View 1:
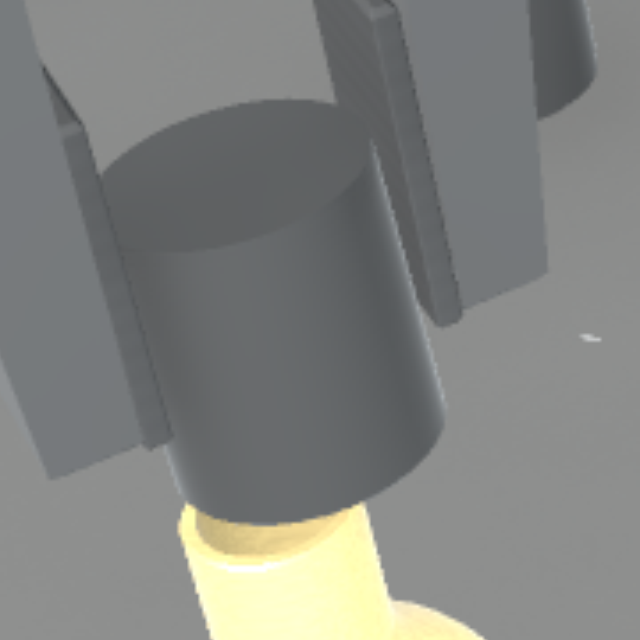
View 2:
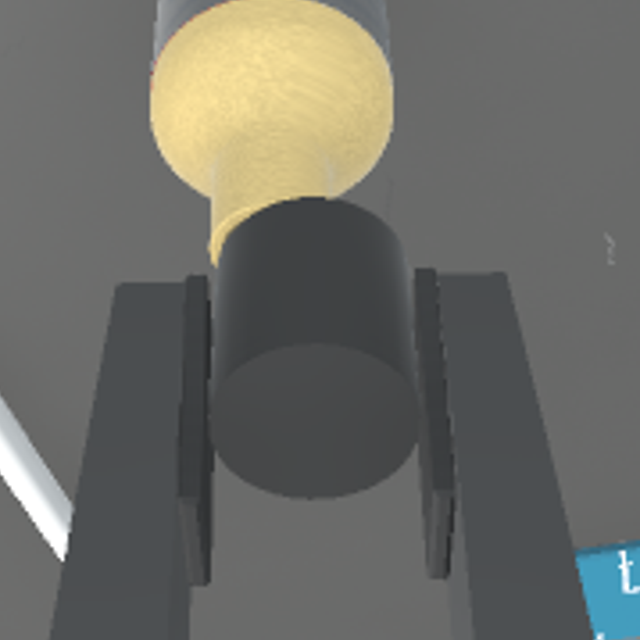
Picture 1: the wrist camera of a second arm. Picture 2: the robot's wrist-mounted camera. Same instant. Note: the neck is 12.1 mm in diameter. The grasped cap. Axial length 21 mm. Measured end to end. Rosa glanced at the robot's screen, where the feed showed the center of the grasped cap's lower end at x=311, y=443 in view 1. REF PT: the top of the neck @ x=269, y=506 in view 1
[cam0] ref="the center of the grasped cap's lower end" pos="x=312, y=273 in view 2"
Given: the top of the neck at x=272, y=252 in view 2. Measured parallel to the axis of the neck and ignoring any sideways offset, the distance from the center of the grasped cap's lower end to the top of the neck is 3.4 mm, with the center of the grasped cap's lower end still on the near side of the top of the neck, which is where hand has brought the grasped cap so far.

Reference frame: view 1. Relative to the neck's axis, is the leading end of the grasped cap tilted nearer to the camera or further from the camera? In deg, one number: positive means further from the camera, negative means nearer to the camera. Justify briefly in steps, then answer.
If it were straight, the grasped cap would be seen about 52° from end-on
It's seen about 58° from end-on
Its tail end leans 58 - 52 = 6° further from the camera, so its leading end points nearer to the camera
Answer: -6
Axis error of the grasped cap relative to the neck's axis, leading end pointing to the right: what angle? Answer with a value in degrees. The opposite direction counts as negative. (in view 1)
1
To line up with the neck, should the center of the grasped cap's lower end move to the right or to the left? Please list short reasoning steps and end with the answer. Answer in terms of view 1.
Leading end at x=311, y=443, neck at x=269, y=506
Gap along the axis ≈ 3.4 mm
Pushed straight on, it lands at x=321, y=481
Its miss has a component of 57.2 px to the right
Scale that way ≈ 15.3 px/mm
Offset = 57.2 / 15.3 = 3.7 mm
Answer: left
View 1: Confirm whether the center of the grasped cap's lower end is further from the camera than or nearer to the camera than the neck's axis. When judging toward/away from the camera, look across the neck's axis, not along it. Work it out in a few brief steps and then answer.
View 1: leading end at x=311, y=443, neck at x=269, y=506
View 2: leading end at x=312, y=273, neck at x=272, y=252
Let g be the gap along the axis, d the offset away from view 1's camera, and s the offset to the right in view 1
s ≈ 3.7 mm
In view 1 it looks 3.2 mm out along the axis: 0.78 g + 0.62 d - 0.01 s = 3.2
In view 2 it looks 2.0 mm out along the axis: 0.68 g - 0.73 d + 0.12 s = 2.0
Solving: g = 3.4 mm, d = 1.0 mm
Answer: further
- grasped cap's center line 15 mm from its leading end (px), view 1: x=254, y=254
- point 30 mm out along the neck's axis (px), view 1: x=165, y=137
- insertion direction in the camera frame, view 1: [0.12, 0.83, 0.55]
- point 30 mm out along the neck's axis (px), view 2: x=272, y=492
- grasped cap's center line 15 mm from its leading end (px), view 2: x=313, y=377
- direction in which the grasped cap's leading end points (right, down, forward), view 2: [0.03, -0.63, 0.78]
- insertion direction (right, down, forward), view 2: [0.02, -0.70, 0.71]
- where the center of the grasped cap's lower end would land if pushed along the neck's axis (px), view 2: x=311, y=249
